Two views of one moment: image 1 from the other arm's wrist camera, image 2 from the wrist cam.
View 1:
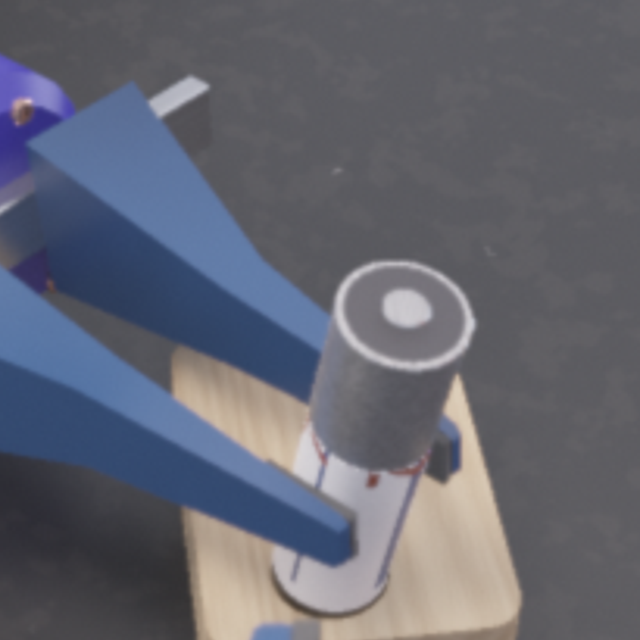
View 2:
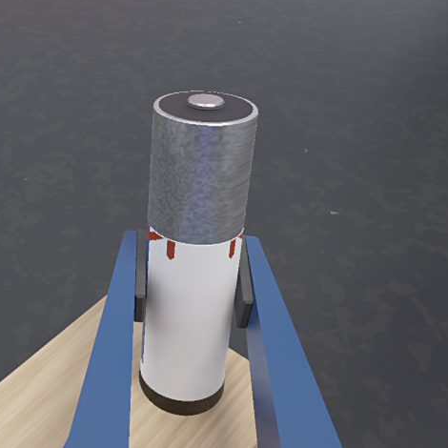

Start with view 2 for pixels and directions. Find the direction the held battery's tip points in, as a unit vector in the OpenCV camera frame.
[-0.01, 0.90, 0.45]
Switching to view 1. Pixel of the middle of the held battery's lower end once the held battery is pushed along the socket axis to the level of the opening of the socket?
(330, 572)
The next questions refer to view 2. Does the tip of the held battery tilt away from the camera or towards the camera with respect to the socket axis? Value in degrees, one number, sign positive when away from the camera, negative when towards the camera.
-11
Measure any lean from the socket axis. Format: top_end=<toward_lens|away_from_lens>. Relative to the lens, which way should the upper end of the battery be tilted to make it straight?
top_end=toward_lens
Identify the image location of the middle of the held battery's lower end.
(182, 371)
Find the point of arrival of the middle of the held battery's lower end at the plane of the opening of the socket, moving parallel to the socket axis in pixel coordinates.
(181, 377)
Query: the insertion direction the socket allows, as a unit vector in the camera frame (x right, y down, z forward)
[0.00, 0.79, 0.61]
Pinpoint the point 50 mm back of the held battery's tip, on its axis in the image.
(197, 193)
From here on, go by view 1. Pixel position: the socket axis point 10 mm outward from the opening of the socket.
(330, 537)
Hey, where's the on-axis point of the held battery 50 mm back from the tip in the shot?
(380, 394)
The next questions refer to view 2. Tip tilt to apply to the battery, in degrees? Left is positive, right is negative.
+2°
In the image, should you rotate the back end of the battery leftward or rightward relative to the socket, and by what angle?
Rightward, 2°
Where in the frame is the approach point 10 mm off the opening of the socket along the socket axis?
(184, 352)
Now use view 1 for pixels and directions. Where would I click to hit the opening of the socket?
(329, 573)
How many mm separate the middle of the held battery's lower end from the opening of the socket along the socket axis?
3 mm
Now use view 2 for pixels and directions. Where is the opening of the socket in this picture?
(181, 377)
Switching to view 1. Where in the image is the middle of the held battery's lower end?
(330, 562)
